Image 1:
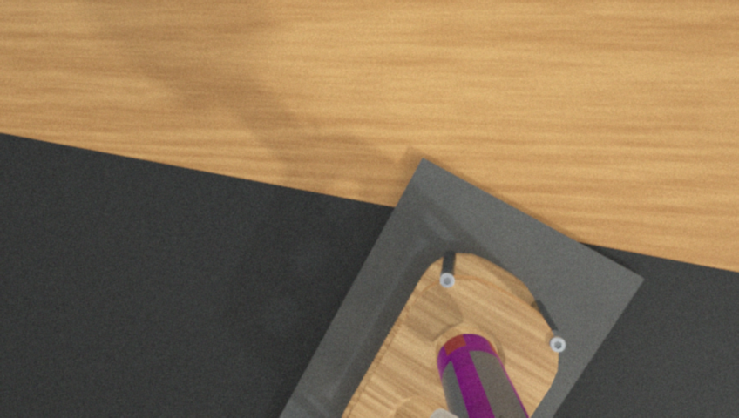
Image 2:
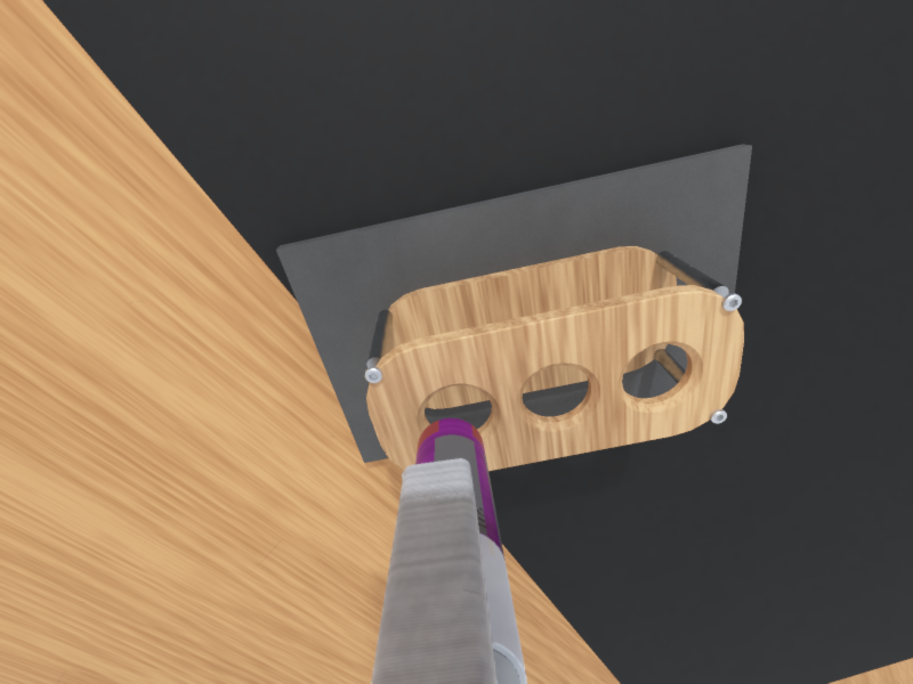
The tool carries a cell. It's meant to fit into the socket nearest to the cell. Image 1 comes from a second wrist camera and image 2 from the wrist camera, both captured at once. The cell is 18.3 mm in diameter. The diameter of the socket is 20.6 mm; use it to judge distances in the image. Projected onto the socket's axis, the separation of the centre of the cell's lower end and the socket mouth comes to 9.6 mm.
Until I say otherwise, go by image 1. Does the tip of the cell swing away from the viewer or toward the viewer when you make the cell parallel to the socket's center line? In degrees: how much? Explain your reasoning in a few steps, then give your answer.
Tip at (466, 360)
20 mm back along its center line: (482, 403)
If it were straight, that would be at (467, 393)
The difference has a component of 10.0 px away from the viewer
At about 3.73 px/mm, that's 10.0 / 3.73 = 2.7 mm
Its tail end leans asin(2.7 / 20) = 8° that way, so its tip points toward the viewer
Answer: 8° away
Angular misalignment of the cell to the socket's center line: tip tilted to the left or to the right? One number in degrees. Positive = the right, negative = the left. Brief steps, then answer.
Tip at (466, 360)
20 mm back along its center line: (482, 403)
If it were straight, that would be at (467, 393)
The difference has a component of 14.6 px to the right
At about 3.96 px/mm, that's 14.6 / 3.96 = 3.7 mm
Its tail end leans asin(3.7 / 20) = 11° that way, so its tip points to the left
Answer: -11
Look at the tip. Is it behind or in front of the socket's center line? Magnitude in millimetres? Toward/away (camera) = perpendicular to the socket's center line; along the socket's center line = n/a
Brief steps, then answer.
Image 1: tip at (466, 360), socket at (466, 359)
Image 2: tip at (450, 447), socket at (459, 418)
Let g be the gap along the axis, d the offset away from image 1's camera, and s the offset to the right in image 1
s ≈ 0.2 mm
In image 1 it looks 0.4 mm out along the axis: 0.4 g + 0.92 d = 0.4
In image 2 it looks 7.7 mm out along the axis: 0.62 g - 0.48 d - 0.62 s = 7.7
Solving: g = 9.7 mm, d = -3.8 mm
Answer: 3.8 mm in front
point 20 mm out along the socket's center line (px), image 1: (467, 389)
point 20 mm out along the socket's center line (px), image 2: (464, 468)
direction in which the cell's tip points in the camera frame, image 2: [-0.03, -0.26, 0.96]
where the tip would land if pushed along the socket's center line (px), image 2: (449, 425)
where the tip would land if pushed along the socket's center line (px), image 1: (466, 347)
